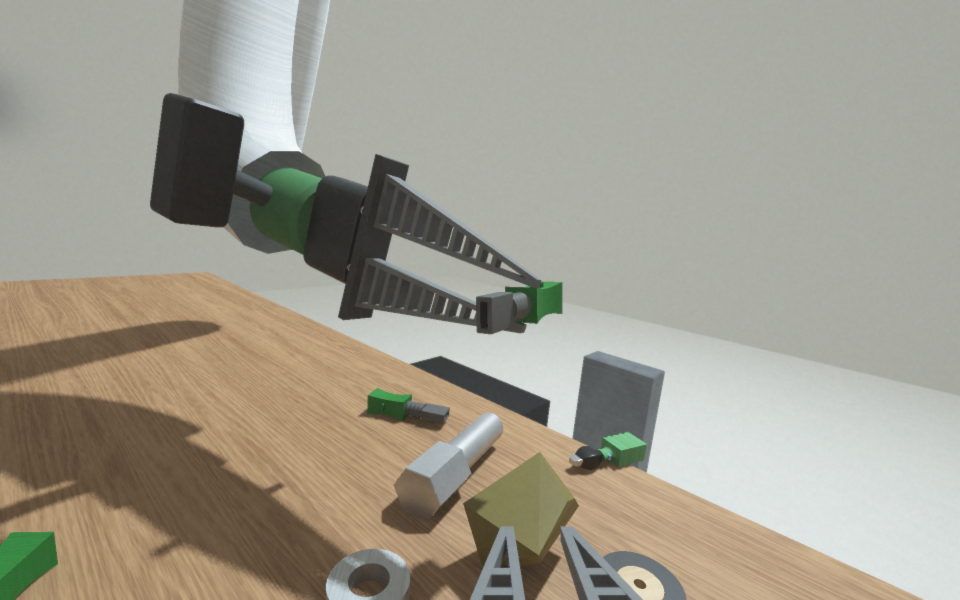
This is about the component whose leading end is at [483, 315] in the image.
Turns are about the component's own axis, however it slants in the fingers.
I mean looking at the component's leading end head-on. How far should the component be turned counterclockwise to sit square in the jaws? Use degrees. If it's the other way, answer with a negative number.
-18
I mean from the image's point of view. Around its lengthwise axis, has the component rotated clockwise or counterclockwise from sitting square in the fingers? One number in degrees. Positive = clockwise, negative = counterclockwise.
-18
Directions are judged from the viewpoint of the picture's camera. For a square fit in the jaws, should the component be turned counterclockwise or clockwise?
clockwise
